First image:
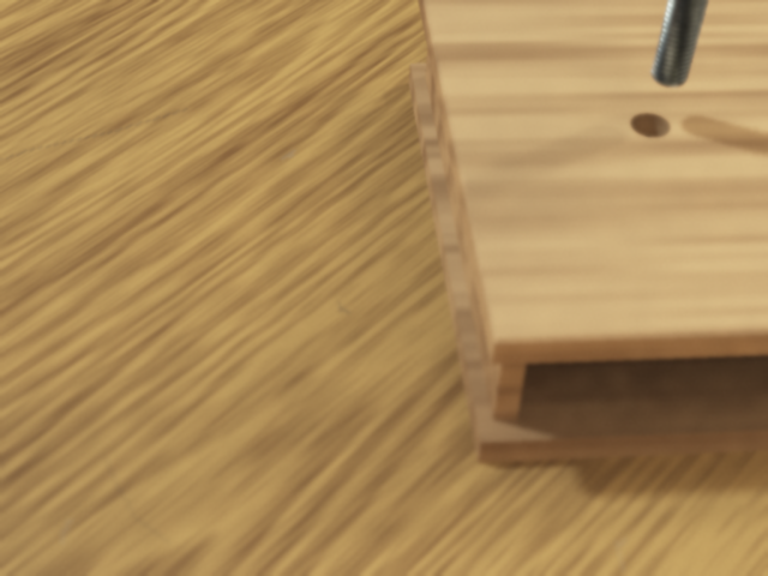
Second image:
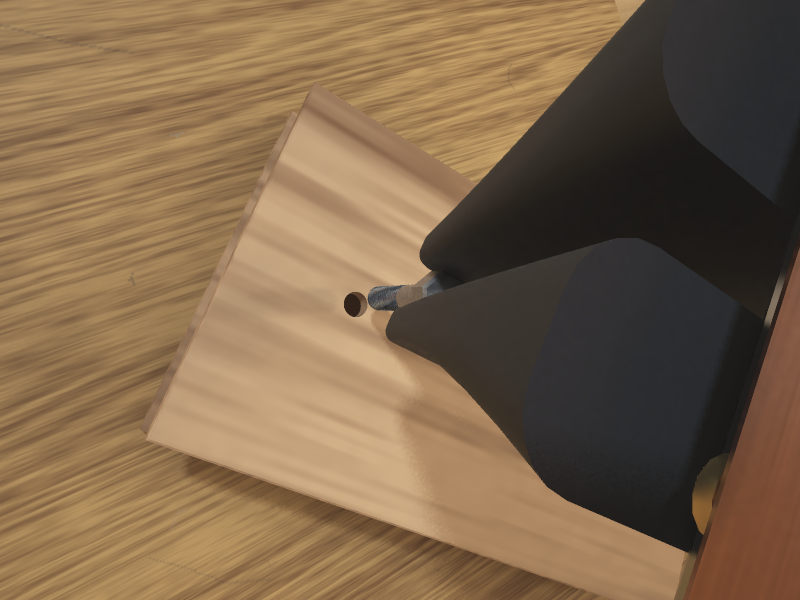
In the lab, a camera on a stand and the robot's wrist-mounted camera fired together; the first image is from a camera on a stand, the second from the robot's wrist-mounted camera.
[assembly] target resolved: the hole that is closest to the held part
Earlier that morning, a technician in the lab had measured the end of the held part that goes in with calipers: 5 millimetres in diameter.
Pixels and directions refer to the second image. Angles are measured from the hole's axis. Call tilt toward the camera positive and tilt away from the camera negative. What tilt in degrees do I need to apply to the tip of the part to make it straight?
+3.2°
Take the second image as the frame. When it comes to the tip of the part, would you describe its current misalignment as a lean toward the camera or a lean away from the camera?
Away
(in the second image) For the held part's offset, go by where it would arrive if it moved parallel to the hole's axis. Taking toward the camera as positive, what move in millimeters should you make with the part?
2.3 mm
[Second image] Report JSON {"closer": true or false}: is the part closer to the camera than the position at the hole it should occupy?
{"closer": false}
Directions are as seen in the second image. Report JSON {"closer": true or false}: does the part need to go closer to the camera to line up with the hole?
{"closer": true}
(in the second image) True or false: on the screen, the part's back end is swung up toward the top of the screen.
False
